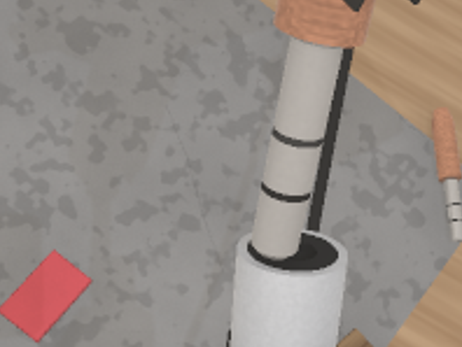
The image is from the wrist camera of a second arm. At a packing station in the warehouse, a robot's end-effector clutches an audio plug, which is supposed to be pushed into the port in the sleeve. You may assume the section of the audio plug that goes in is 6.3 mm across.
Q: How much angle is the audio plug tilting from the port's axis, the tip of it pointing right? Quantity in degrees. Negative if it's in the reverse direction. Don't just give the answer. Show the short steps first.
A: Tip at (273, 250)
30 mm back along its center line: (319, 31)
If it were straight, that would be at (293, 23)
The difference has a component of 26.7 px right
At about 8.53 px/mm, that's 26.7 / 8.53 = 3.1 mm
Its tail end leans asin(3.1 / 30) = 6° that way, so its tip points left
Answer: -6
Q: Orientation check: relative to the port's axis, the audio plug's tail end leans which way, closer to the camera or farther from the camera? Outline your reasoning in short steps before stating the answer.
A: If it were straight, the audio plug would be seen about 65° from end-on
It's seen about 61° from end-on
Its tail end leans 65 - 61 = 4° closer to the camera, so its tip points farther from the camera
Answer: Closer
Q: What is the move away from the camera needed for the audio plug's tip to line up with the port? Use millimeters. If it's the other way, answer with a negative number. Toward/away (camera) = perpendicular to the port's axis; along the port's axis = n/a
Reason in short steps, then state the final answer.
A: Tip at (273, 250), port at (292, 250)
Gap along the axis ≈ 1.4 mm
Pushed straight in, it lands at (272, 260)
Its miss has a component of 11.5 px closer to the camera
Scale that way ≈ 3.18 px/mm
Offset = 11.5 / 3.18 = 3.6 mm
Answer: +3.6
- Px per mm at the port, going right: 7.3
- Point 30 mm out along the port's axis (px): (315, 31)
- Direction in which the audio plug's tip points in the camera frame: [-0.20, 0.85, 0.49]
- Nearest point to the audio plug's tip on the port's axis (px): (293, 241)
